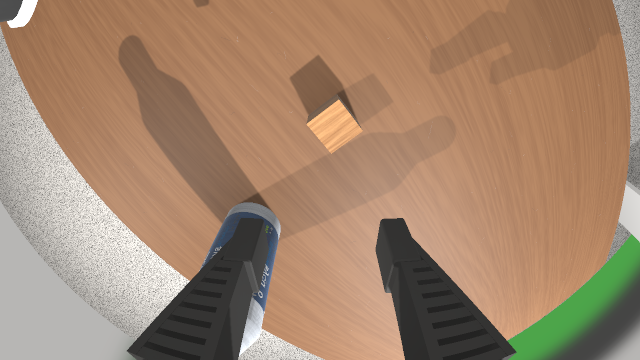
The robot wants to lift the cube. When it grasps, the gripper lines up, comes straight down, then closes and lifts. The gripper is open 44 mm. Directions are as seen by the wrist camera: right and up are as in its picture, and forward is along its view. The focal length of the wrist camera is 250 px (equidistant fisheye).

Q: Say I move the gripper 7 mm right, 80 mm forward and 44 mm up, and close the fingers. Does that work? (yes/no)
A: no
